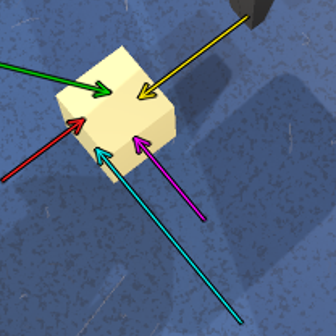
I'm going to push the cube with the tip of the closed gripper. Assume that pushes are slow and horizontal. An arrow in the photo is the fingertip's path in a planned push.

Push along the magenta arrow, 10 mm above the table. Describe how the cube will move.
It slides along with almost no turn.
